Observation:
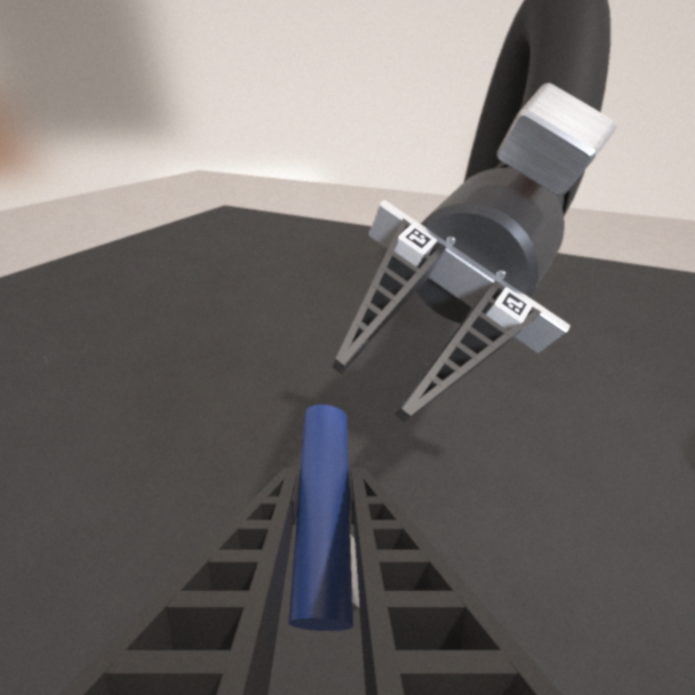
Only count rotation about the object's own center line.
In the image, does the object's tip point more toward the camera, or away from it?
away
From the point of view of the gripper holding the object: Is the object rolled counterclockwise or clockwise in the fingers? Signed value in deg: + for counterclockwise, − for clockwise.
-17
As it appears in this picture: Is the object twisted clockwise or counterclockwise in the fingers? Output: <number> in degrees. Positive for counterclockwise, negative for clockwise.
-17
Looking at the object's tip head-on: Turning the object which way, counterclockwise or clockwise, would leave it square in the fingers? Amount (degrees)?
clockwise, 17°
